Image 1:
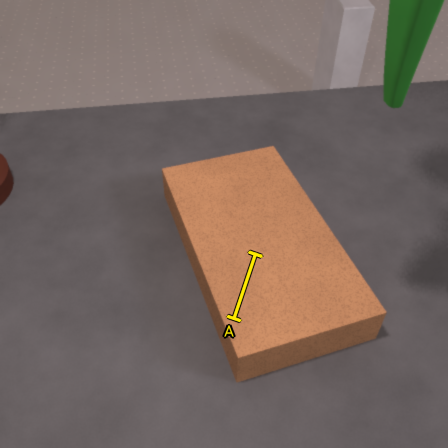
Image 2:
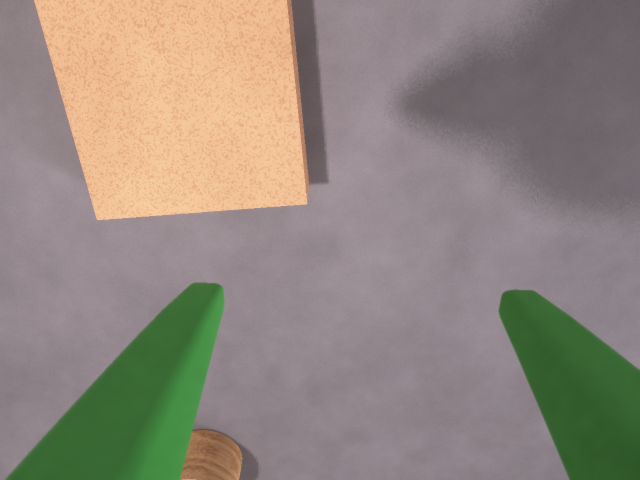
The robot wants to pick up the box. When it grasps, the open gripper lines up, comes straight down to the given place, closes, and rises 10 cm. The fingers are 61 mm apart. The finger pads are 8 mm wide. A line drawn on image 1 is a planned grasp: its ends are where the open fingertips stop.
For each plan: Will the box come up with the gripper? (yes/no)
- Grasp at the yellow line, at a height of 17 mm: no
